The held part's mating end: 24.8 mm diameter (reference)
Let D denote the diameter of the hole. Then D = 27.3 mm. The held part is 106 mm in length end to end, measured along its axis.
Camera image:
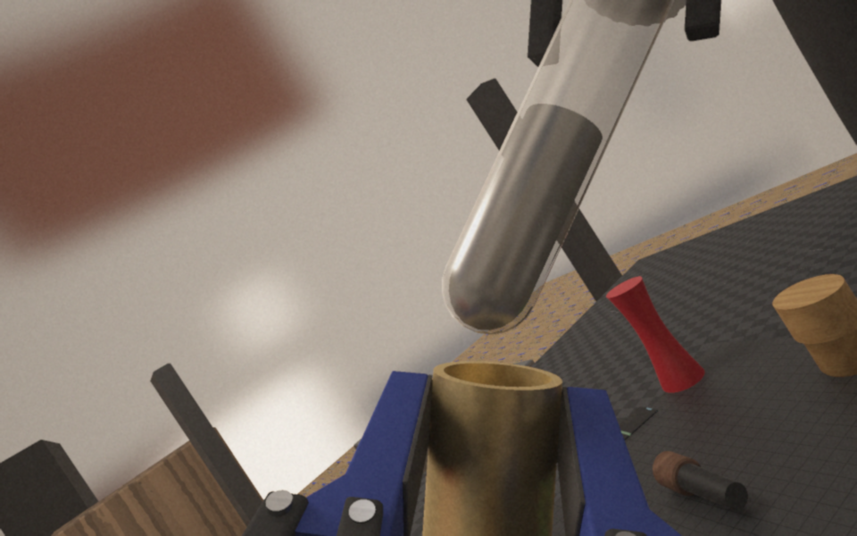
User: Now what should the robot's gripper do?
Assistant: Swing the held part's back end 21° left and 6° closer to the camera, pivoting on its tip. Move the held part 7.6 mm right. Then guide it straight in.
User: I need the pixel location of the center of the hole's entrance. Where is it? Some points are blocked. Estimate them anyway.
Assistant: (496, 373)
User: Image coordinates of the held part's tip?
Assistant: (469, 329)
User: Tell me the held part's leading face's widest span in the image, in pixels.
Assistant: 19
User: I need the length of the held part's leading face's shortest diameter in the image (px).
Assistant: 1
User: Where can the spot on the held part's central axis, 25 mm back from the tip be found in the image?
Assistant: (510, 241)
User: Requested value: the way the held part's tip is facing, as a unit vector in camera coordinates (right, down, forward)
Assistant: [-0.42, 0.90, -0.05]
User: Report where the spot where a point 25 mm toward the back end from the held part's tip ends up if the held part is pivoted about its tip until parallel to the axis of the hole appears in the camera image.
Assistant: (476, 231)
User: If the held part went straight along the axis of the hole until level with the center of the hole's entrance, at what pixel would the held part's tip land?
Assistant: (466, 371)
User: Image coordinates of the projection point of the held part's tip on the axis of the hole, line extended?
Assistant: (499, 331)
